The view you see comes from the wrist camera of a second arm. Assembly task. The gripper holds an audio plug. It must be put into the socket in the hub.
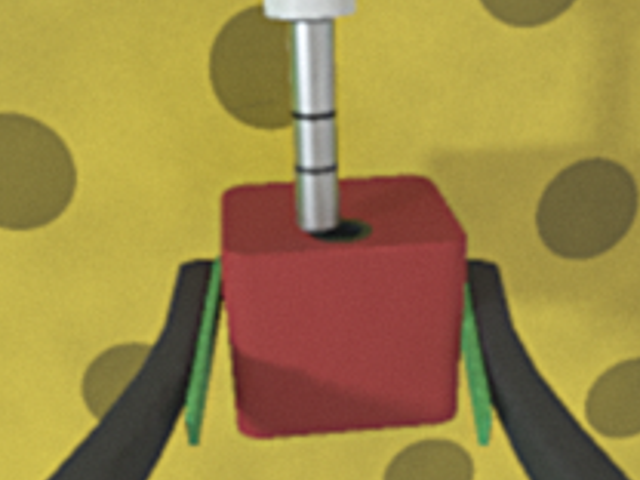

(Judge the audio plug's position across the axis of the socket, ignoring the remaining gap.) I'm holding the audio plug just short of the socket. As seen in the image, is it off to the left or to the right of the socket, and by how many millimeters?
To the left, 3.2 mm
